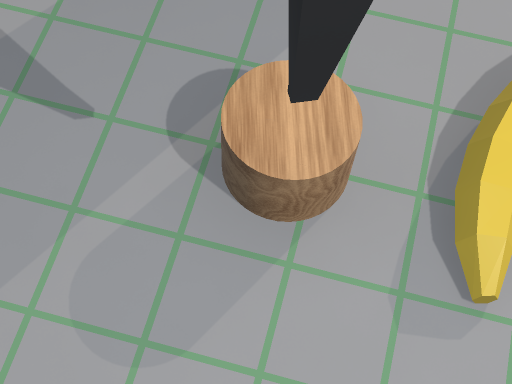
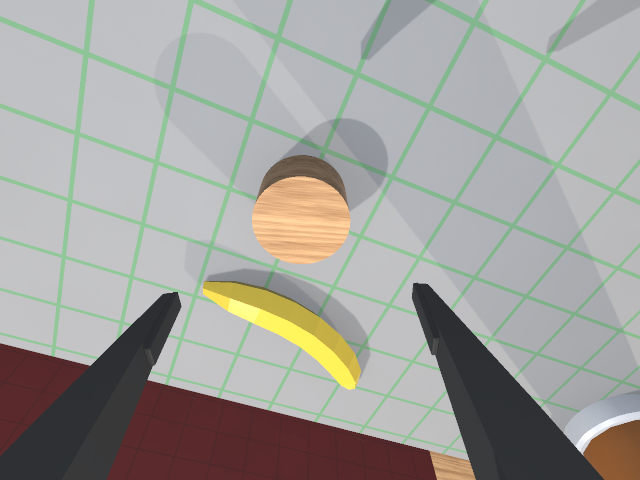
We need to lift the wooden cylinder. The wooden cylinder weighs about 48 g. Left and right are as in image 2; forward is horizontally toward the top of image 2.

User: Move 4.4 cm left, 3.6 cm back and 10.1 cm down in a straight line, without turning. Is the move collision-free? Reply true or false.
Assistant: false
